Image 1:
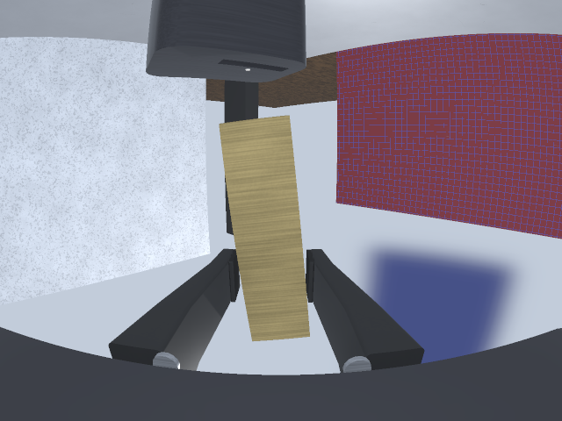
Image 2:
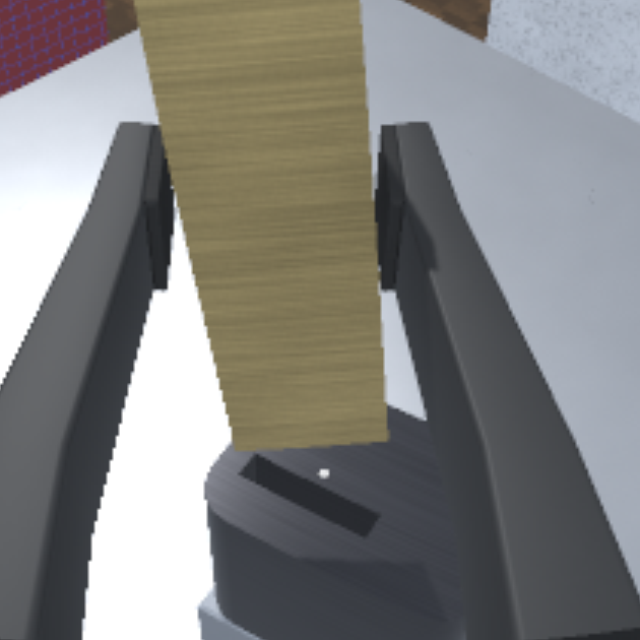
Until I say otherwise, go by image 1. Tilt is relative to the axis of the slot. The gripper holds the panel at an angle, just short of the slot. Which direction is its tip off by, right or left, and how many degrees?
Left, 6 degrees
